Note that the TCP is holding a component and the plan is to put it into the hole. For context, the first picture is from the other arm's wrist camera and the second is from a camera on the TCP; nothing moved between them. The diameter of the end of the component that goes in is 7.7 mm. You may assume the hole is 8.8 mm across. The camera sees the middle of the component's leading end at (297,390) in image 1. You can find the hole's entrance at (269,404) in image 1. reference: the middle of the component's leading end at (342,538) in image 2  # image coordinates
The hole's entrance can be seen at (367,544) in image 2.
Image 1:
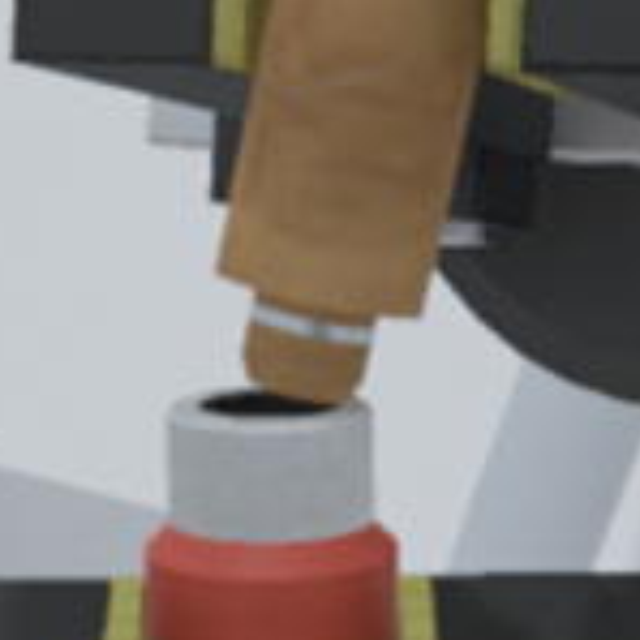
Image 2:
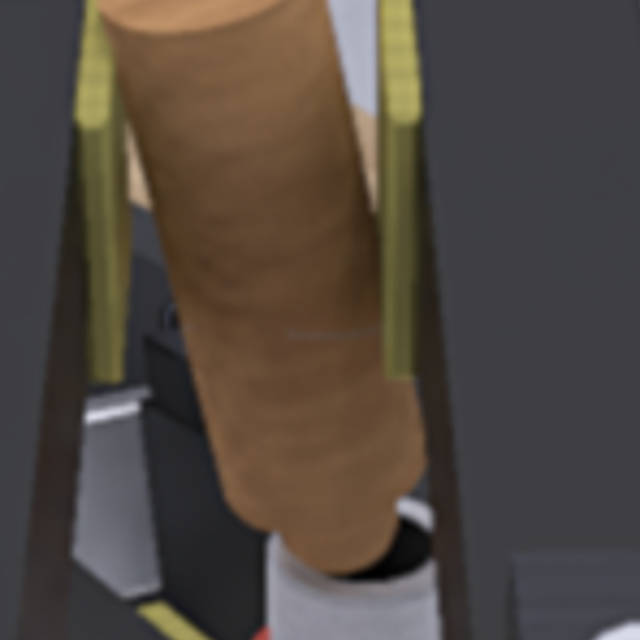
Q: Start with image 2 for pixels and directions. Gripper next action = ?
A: Swing the component's back end 10° right and 8° to the far side, pivoting on its leading end. Move the component 0.002 m right and 0.001 m to the far side. Then guide it straight in.
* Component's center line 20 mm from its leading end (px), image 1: (368,65)
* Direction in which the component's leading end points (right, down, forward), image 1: [-0.21, 0.97, 0.10]
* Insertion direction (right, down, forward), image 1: [0.01, 0.99, 0.16]
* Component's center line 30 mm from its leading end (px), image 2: (246,140)
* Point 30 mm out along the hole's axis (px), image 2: (365,107)
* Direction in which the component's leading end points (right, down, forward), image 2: [0.20, 0.90, 0.40]
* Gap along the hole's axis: 0.001 m
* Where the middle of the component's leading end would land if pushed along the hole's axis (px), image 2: (342,550)
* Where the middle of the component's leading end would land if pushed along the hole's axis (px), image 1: (297,404)
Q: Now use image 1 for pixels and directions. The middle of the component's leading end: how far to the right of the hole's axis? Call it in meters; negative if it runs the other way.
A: 0.002
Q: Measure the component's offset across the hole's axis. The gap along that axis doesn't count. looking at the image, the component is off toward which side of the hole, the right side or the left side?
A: the right side
